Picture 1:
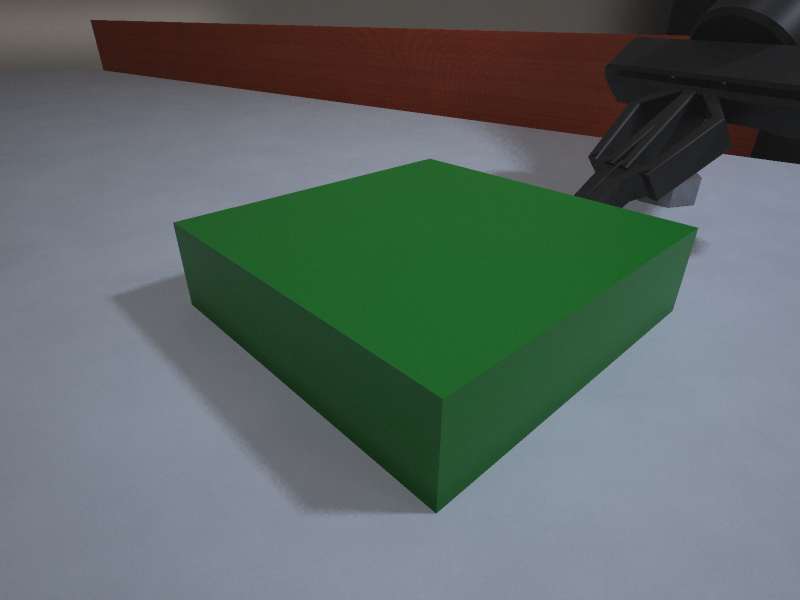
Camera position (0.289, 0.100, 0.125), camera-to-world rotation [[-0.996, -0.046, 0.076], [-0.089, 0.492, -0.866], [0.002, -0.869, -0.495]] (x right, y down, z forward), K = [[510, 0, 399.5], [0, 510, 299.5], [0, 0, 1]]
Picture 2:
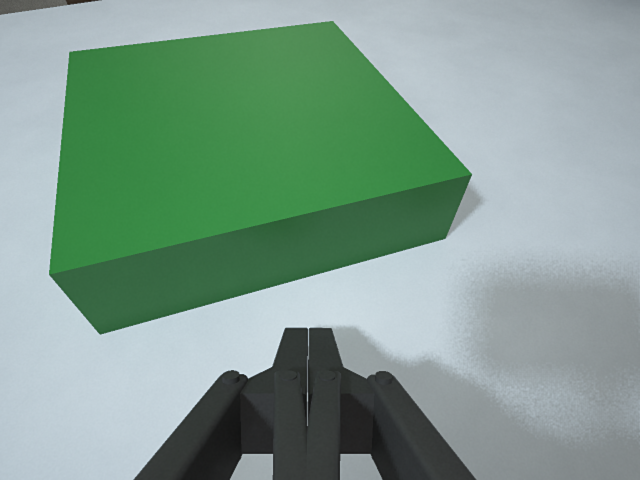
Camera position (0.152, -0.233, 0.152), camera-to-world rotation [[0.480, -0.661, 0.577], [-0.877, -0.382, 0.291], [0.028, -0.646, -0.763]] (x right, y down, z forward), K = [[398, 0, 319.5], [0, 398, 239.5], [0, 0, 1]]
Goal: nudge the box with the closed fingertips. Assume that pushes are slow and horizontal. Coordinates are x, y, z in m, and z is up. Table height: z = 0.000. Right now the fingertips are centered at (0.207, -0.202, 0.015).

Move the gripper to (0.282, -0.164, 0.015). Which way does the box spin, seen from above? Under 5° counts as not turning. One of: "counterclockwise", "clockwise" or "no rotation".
counterclockwise

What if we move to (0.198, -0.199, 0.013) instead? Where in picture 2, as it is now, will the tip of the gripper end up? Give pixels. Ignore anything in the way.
(287, 369)
